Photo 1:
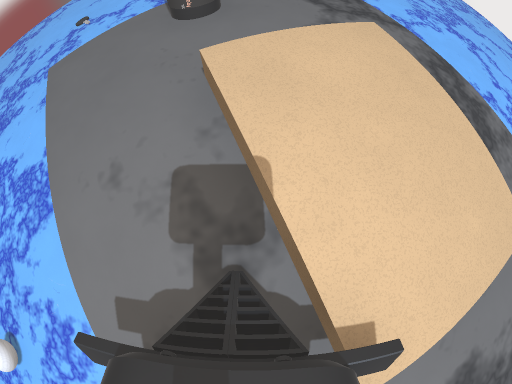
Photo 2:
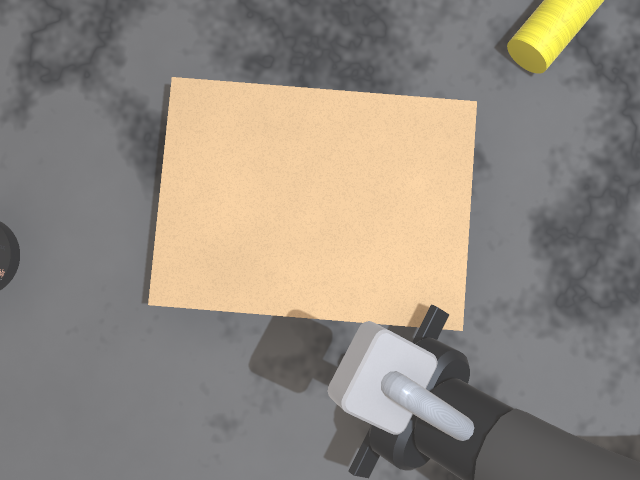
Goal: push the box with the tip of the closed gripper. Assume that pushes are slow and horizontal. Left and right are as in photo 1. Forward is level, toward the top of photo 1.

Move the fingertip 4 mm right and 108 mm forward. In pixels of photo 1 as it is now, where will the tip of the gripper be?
(247, 102)

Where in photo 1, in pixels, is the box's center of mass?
(385, 141)

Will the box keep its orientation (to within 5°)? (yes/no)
no
